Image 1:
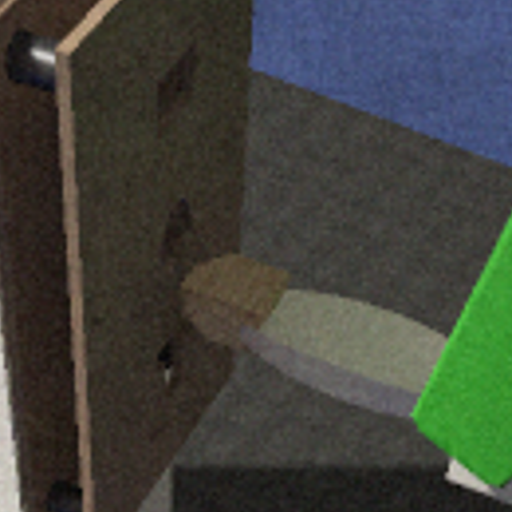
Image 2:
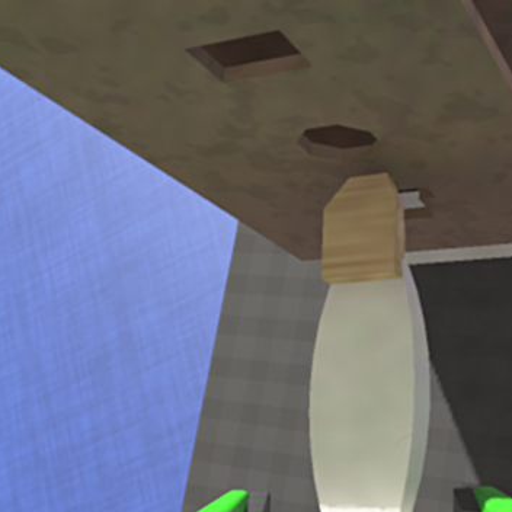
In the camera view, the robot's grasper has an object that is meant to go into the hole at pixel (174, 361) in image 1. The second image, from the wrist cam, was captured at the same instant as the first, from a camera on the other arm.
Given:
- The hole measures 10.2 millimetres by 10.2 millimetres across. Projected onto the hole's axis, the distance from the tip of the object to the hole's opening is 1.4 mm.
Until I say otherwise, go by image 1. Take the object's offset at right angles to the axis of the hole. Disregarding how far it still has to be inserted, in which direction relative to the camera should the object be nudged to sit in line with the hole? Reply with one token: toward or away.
away

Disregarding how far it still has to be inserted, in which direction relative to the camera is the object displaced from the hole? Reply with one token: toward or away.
toward

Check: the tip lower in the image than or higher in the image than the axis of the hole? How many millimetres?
9.1 mm higher

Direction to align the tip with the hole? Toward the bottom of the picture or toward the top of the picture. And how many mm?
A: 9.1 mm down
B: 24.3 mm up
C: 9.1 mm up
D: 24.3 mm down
A

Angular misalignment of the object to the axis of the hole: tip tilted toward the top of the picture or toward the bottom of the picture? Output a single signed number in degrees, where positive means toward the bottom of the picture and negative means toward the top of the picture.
-1

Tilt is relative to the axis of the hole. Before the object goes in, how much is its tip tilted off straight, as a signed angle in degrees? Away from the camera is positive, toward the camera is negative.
-2°

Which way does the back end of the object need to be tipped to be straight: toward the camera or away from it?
The back end needs to be tipped toward the camera.
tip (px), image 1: (187, 291)
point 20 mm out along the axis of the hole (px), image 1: (301, 405)
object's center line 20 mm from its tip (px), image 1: (321, 339)
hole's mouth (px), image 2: (404, 205)
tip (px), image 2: (376, 182)
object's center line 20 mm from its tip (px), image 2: (371, 345)
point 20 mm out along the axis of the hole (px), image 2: (396, 353)
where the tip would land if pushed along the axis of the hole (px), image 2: (376, 171)
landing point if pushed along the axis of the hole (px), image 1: (178, 288)

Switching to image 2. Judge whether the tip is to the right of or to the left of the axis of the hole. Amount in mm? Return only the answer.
3.7 mm left

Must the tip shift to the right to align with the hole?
yes
